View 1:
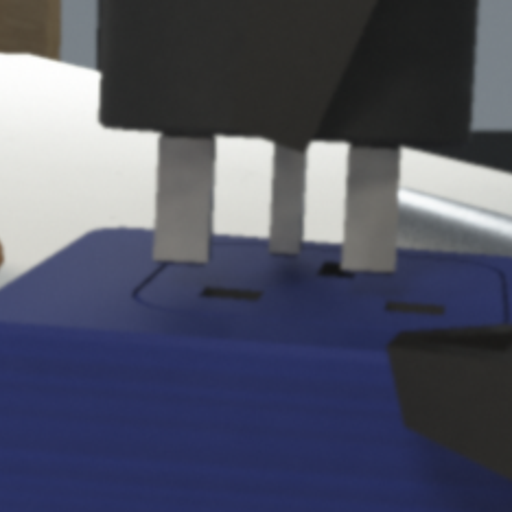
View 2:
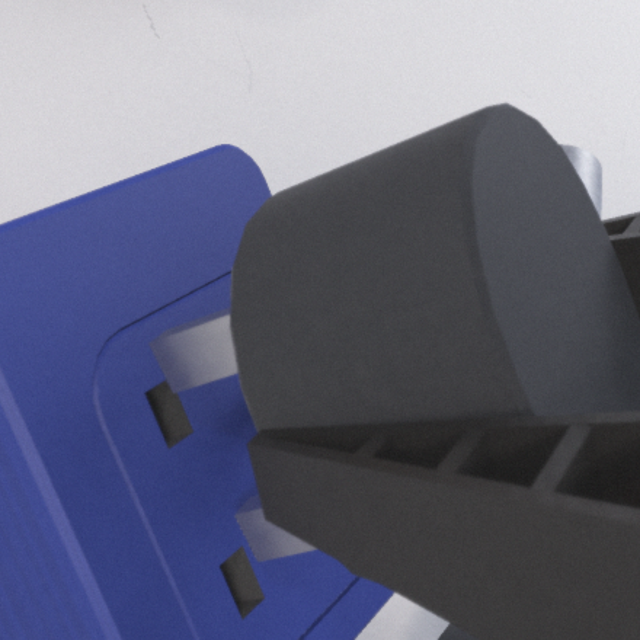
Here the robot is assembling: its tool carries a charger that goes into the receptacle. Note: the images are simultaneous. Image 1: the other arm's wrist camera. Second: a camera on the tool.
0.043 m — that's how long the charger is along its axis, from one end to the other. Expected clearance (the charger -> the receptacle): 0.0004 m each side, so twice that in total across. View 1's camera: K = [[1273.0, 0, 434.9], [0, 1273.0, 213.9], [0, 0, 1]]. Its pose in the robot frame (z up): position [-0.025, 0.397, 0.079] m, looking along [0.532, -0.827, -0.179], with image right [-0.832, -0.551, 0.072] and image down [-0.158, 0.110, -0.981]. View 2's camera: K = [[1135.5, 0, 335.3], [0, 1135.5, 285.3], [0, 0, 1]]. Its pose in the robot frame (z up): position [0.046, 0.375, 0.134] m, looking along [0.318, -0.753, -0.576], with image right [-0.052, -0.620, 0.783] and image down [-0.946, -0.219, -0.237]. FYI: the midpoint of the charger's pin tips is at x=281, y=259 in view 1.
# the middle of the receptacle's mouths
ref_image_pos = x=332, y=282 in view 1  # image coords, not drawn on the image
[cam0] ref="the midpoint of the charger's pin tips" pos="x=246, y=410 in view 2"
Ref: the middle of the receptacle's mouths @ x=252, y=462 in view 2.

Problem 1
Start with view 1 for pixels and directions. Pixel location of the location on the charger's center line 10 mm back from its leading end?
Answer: x=285, y=180
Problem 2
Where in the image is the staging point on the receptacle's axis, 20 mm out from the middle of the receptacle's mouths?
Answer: x=341, y=125
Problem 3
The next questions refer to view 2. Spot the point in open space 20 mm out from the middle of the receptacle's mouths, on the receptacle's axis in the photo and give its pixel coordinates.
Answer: x=383, y=436
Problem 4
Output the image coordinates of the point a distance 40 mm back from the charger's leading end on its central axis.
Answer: x=549, y=320
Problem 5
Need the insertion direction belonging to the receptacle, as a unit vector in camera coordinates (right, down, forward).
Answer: [-0.78, 0.24, 0.58]
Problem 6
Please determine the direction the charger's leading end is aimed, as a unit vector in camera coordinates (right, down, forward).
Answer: [-0.83, 0.29, 0.48]
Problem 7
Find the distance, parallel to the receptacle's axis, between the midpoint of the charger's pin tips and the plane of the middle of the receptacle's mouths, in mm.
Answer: 2 mm
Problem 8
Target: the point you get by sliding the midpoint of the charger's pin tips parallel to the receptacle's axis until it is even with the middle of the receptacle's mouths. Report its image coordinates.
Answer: x=232, y=414
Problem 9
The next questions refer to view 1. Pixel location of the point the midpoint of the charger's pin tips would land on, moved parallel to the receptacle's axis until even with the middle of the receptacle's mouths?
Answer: x=280, y=278
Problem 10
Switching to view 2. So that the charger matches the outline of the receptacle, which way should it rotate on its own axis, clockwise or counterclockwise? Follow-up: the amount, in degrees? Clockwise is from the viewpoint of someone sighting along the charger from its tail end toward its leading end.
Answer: clockwise, 4°
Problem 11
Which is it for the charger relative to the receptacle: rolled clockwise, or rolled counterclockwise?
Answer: counterclockwise
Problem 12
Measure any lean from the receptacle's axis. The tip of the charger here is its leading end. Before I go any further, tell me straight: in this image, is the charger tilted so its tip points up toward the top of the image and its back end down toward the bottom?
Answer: No
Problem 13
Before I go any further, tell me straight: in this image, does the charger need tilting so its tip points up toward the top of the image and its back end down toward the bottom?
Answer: Yes
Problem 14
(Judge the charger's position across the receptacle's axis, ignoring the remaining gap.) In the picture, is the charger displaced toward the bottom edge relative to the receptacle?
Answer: No
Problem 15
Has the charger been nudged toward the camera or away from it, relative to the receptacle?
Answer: Toward it
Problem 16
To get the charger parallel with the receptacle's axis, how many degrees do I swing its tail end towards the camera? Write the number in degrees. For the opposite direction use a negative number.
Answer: 6
